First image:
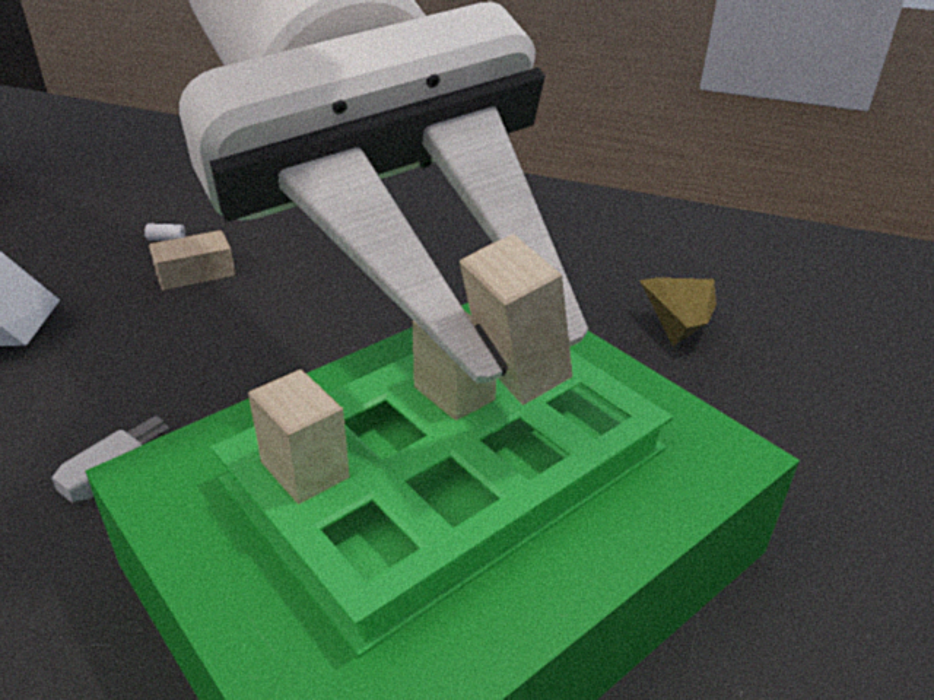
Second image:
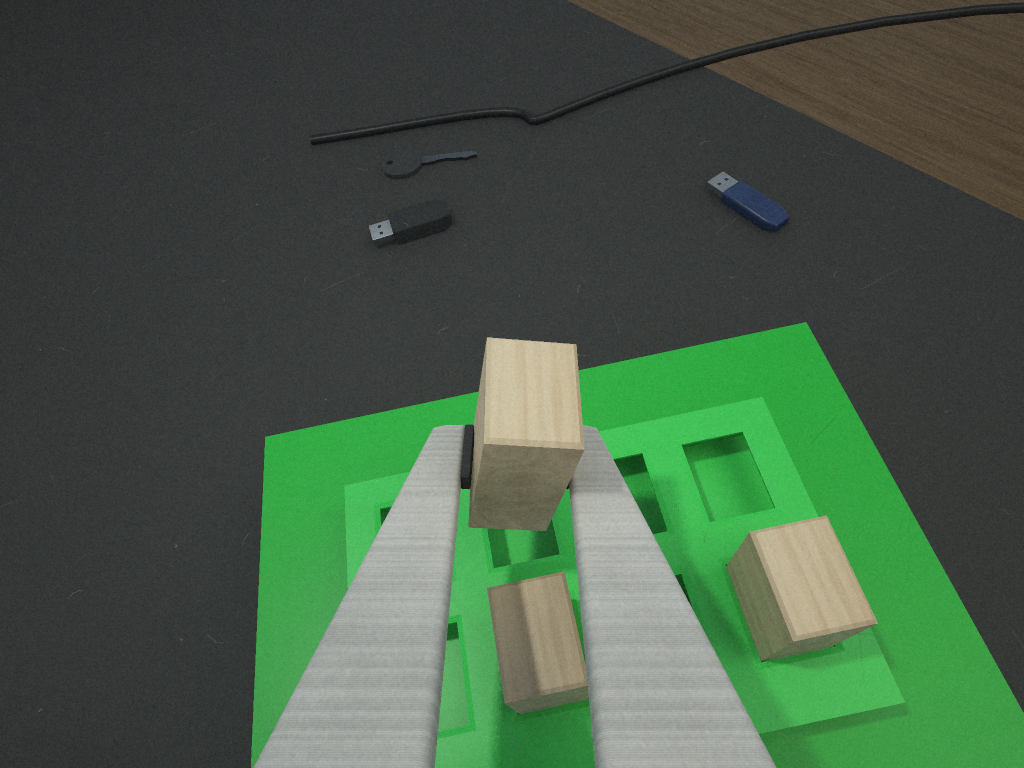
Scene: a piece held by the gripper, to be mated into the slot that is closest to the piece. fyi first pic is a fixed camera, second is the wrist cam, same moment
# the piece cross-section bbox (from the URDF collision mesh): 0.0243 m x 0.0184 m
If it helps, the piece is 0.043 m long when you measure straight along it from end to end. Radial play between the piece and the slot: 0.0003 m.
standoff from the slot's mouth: 30.6 mm
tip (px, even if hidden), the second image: [507, 483]
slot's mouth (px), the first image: [524, 445]
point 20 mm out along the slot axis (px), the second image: [510, 492]
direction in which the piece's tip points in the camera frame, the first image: [0.16, 0.69, 0.70]
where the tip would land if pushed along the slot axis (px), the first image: [520, 442]
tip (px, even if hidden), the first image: [526, 370]
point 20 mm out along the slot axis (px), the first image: [528, 399]
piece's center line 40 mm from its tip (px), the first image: [510, 272]
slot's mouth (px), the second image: [518, 518]
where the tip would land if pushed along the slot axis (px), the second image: [519, 524]
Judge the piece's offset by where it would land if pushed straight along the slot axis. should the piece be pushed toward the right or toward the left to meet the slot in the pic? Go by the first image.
toward the right
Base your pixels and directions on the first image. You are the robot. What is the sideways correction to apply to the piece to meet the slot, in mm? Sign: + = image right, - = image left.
+1.3 mm
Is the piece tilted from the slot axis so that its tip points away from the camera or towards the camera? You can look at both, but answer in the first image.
away
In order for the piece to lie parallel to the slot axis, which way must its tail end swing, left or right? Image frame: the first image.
right
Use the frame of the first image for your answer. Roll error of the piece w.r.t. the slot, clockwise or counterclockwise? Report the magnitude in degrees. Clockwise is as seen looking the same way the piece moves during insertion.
clockwise, 10°
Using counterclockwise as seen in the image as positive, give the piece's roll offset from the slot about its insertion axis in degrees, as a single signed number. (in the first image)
-10
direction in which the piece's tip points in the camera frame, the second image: [-0.13, 0.56, 0.82]
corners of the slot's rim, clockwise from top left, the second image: [480, 486], [541, 472], [559, 553], [493, 567]
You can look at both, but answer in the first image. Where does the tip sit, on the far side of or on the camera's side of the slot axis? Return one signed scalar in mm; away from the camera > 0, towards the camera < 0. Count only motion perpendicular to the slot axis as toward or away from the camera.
1.2
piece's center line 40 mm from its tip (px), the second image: [531, 395]
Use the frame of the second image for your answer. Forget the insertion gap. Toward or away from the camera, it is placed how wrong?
Too much toward the camera
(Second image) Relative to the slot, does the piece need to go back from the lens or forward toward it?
Back from the lens, 1.8 mm.
